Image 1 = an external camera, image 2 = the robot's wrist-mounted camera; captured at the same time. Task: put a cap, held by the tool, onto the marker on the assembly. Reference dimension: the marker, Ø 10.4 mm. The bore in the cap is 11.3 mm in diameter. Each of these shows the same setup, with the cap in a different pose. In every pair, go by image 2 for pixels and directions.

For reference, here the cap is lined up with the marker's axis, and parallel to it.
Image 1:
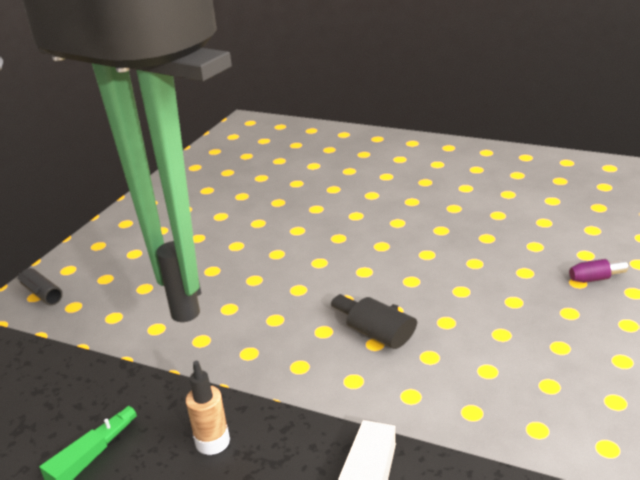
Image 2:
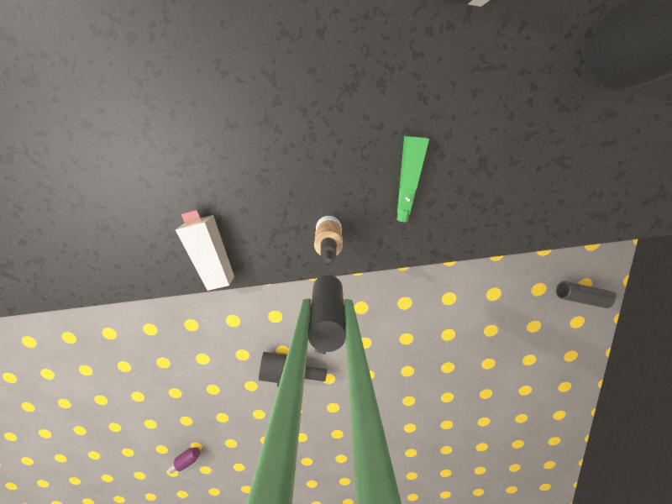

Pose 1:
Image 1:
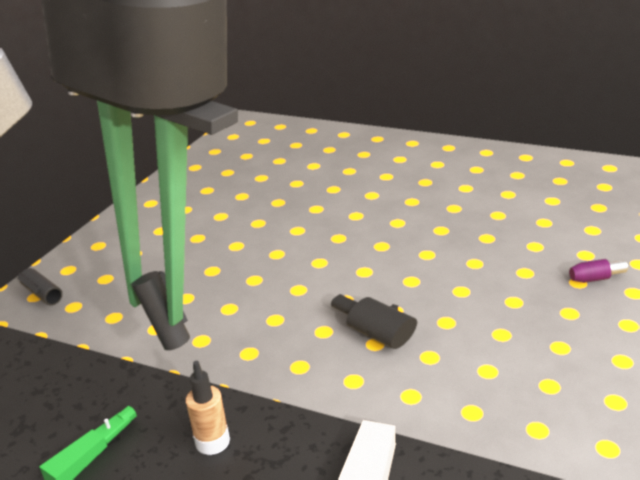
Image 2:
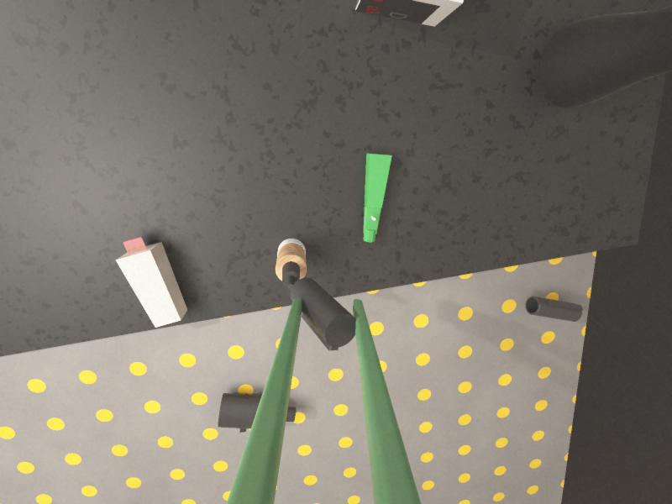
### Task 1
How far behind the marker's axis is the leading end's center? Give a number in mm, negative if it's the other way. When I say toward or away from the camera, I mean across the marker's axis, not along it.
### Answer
-3
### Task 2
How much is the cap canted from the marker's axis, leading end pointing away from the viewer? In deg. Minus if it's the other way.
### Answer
-1
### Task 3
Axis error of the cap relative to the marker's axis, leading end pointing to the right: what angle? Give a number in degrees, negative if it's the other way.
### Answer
-21
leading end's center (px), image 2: (303, 291)
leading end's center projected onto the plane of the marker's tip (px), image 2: (303, 280)
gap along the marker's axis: 13 mm
